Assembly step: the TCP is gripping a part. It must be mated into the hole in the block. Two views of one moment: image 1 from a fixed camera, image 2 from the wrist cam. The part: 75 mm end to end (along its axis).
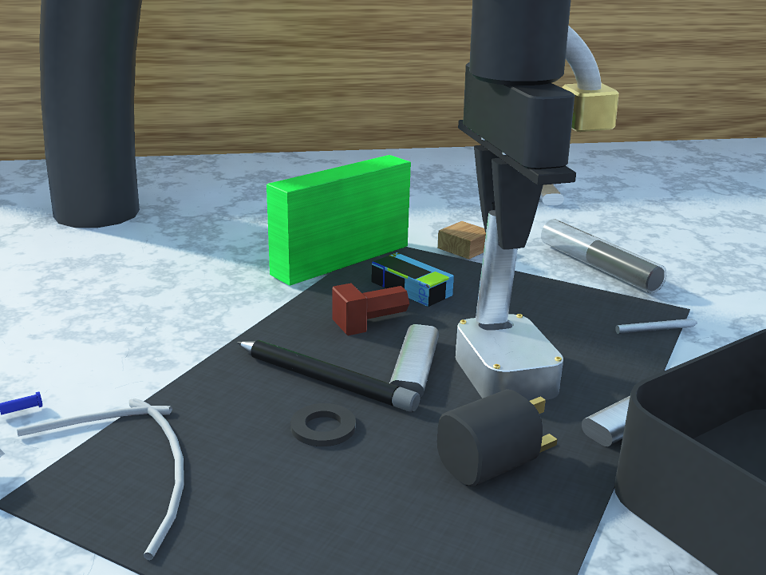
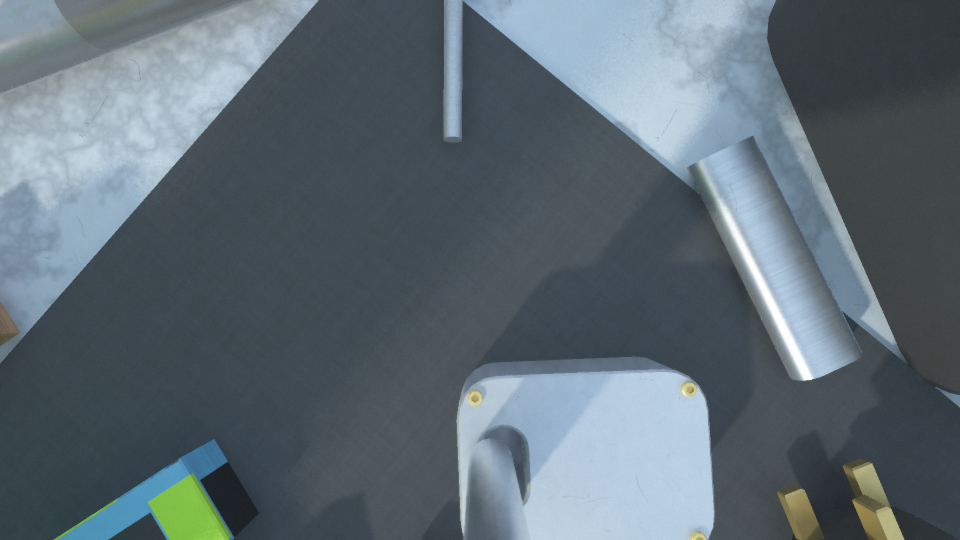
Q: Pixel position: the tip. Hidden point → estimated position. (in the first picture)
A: (491, 319)
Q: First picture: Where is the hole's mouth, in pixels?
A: (496, 324)
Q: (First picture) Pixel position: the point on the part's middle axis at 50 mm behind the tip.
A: (500, 250)
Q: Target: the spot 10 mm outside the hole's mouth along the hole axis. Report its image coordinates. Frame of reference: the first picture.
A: (497, 311)
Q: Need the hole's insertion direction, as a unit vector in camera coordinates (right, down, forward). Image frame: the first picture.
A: [-0.02, 0.90, 0.43]
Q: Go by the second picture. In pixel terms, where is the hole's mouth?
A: (504, 469)
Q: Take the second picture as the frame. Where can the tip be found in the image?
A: (491, 480)
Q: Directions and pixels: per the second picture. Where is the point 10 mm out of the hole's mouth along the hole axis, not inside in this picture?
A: (506, 484)
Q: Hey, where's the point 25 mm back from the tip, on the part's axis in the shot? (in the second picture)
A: (494, 524)
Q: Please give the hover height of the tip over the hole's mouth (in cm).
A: 0.23 cm
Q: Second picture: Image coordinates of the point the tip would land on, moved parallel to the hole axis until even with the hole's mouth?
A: (491, 477)
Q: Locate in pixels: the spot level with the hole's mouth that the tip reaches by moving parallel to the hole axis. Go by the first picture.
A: (491, 322)
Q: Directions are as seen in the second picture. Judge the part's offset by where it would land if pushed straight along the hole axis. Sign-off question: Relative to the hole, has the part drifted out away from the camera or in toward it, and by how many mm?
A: Out away from the camera, 1.9 mm
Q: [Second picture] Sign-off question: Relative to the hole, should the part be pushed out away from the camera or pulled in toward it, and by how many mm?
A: In toward the camera, 1.9 mm
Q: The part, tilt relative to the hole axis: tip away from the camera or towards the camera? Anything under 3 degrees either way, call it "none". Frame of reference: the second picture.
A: none
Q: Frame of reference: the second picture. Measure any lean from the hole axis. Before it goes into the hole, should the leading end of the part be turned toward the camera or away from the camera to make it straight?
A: toward
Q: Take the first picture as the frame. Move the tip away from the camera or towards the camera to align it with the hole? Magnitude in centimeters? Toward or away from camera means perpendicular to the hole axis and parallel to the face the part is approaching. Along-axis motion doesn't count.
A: Towards, 0.26 cm
